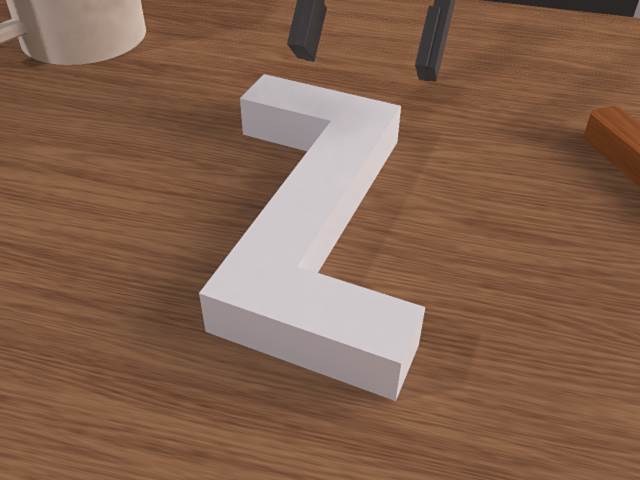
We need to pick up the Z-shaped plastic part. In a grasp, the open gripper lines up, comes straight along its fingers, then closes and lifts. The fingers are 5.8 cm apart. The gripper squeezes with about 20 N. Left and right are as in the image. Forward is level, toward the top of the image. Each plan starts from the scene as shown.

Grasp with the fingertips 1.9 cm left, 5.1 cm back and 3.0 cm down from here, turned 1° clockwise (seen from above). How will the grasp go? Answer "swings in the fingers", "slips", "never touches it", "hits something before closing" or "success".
success

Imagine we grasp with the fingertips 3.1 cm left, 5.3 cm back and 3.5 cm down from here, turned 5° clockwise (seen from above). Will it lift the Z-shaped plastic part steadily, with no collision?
Yes

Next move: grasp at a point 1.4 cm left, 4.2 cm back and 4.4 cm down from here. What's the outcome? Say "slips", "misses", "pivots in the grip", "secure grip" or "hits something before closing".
hits something before closing
